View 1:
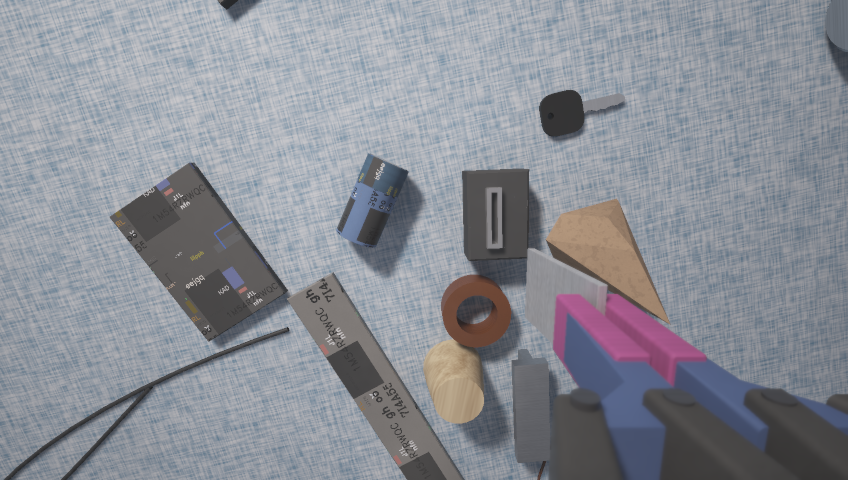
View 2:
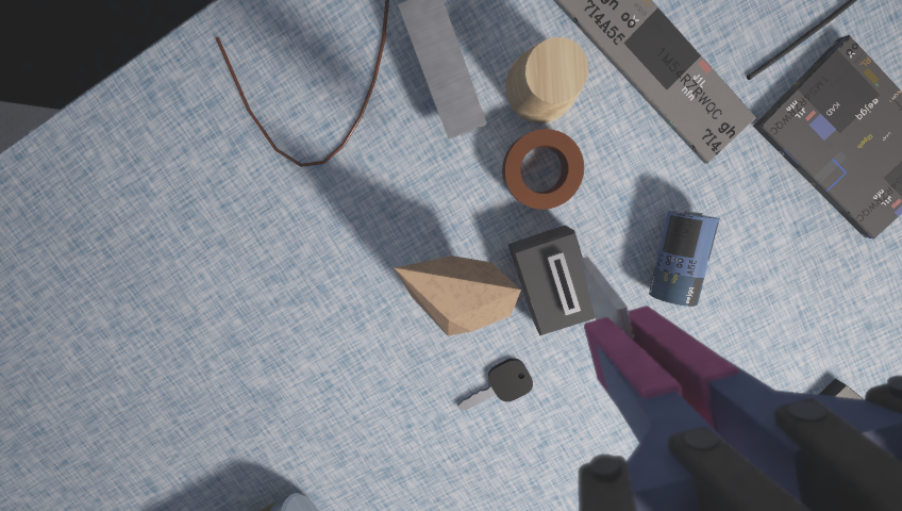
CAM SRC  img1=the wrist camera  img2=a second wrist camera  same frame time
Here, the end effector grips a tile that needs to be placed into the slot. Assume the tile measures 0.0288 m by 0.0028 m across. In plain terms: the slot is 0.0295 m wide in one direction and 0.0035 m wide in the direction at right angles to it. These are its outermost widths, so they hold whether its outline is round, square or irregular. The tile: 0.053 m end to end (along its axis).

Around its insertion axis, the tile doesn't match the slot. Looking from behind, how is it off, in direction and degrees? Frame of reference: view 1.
Clockwise by 2.3°
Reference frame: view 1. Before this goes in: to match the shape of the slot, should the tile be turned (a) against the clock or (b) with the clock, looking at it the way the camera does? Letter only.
a
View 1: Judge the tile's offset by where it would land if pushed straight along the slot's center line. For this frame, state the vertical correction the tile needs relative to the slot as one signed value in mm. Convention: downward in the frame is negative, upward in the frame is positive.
+17.0 mm
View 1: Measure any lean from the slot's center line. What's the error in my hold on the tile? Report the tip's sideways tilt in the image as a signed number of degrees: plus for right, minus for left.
-5.5°
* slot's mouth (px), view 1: [494, 218]
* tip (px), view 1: [529, 283]
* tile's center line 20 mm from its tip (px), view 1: [549, 298]
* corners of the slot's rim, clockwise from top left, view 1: [491, 192], [497, 192], [497, 244], [491, 244]
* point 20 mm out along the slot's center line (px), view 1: [502, 223]
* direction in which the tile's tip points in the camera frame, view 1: [-0.12, -0.17, 0.98]
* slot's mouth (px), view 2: [564, 284]
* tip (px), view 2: [592, 292]
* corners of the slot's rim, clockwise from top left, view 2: [553, 260], [559, 258], [575, 308], [568, 309]
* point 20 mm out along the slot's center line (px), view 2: [573, 295]
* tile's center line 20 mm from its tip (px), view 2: [604, 311]
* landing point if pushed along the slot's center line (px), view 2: [554, 255]
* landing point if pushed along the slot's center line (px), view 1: [495, 247]
